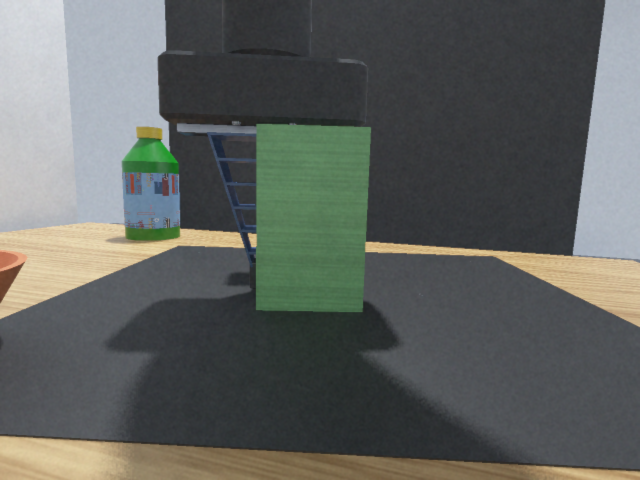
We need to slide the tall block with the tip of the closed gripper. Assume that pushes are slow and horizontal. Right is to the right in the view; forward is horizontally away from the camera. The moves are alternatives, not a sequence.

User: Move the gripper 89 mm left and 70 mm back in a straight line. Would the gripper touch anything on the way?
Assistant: Yes

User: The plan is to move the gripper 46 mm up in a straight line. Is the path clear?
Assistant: Yes
